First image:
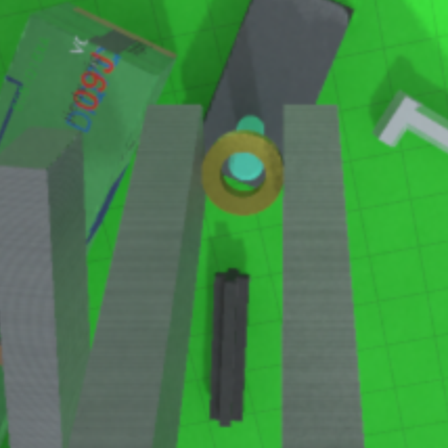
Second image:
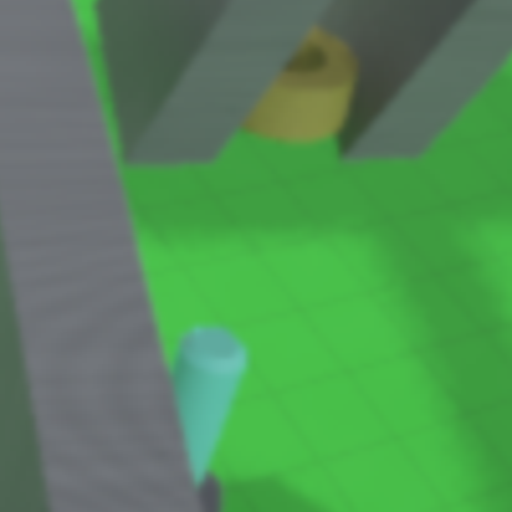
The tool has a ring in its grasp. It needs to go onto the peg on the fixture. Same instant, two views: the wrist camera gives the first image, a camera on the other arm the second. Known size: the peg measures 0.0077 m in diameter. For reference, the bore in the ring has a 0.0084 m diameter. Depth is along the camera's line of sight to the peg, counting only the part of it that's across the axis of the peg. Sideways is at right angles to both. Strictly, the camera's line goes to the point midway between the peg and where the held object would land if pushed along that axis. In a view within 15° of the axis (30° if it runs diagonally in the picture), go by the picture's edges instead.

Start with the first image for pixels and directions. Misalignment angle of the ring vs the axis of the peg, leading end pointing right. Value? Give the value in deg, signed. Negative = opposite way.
+2
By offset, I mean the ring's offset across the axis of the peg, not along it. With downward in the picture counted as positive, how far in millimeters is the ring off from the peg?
-4.5 mm
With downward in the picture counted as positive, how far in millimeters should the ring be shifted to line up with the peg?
+4.5 mm
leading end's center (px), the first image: (244, 169)
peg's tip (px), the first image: (245, 164)
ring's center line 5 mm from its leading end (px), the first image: (243, 174)
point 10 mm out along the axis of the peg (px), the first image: (244, 173)
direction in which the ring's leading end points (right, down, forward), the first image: [0.00, -0.18, 0.98]
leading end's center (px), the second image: (273, 103)
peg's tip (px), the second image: (215, 342)
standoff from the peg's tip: 28.3 mm
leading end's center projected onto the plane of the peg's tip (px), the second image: (206, 316)
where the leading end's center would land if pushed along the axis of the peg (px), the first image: (247, 144)
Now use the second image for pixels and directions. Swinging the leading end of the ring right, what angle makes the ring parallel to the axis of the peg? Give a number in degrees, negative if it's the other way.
-2
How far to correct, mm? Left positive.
-1.9 mm
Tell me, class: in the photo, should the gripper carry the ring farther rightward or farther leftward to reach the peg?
It should carry it farther rightward.
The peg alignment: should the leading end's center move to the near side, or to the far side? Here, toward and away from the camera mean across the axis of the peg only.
near side
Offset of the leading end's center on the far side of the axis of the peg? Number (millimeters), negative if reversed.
+4.1
